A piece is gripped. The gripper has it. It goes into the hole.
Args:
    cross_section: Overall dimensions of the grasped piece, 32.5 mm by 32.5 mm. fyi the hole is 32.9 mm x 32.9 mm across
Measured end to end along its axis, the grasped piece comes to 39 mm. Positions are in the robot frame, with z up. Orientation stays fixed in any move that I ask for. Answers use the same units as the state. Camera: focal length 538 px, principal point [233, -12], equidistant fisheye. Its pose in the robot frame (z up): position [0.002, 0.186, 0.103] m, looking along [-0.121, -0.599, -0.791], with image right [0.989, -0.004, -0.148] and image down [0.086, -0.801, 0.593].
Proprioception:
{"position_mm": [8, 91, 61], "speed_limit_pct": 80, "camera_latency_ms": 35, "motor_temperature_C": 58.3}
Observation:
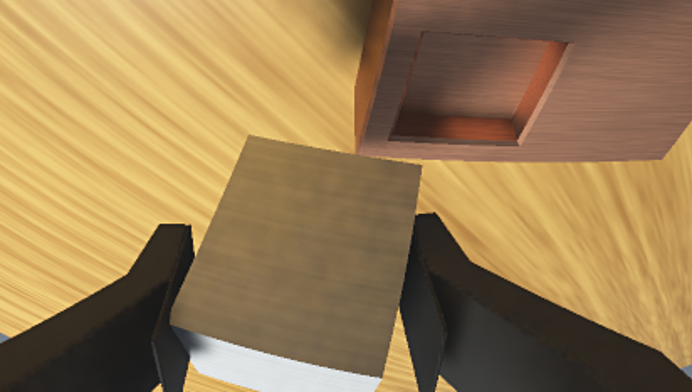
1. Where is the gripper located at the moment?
[8, 91, 61]
